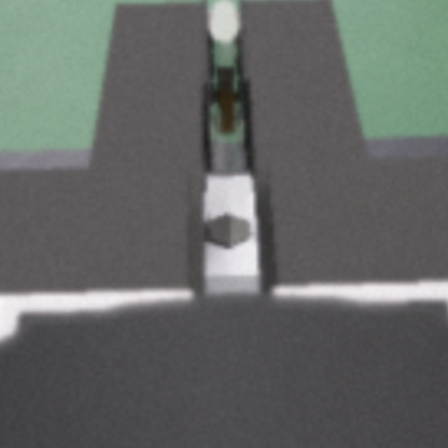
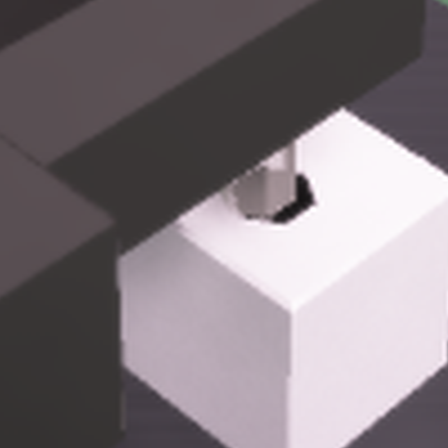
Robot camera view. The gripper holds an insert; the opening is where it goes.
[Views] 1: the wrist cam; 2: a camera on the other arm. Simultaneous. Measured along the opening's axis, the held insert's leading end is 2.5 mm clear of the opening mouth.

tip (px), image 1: (230, 230)
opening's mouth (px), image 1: (227, 230)
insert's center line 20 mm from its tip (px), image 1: (227, 121)
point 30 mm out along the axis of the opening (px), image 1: (220, 66)
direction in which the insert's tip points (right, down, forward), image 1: [0.03, 0.86, 0.51]
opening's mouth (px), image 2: (273, 194)
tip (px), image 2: (256, 193)
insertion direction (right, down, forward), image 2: [-0.05, 0.80, 0.60]
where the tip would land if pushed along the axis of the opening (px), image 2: (255, 212)
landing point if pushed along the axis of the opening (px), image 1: (231, 242)
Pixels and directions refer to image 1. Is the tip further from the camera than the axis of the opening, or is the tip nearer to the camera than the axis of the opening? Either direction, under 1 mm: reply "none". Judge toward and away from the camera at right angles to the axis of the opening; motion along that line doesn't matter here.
nearer
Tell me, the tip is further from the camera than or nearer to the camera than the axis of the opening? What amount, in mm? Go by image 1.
3.0 mm nearer
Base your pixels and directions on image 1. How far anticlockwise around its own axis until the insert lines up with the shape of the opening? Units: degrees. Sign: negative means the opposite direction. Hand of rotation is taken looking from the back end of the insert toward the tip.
0
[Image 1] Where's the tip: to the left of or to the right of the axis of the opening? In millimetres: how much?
0.5 mm right
